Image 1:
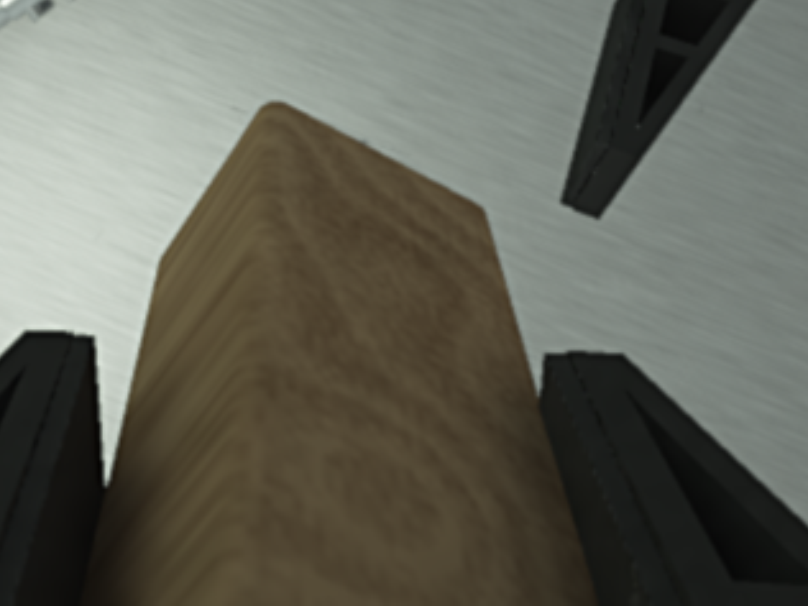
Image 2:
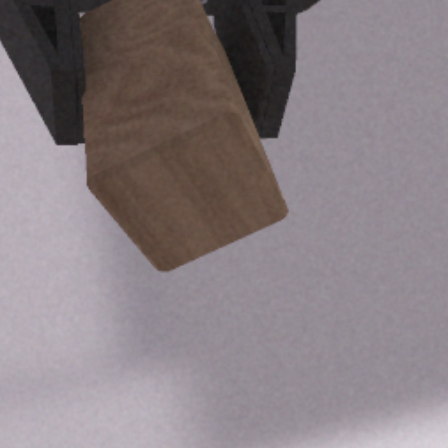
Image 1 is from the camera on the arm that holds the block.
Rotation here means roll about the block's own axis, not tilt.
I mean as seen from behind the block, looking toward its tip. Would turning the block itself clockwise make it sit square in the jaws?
No
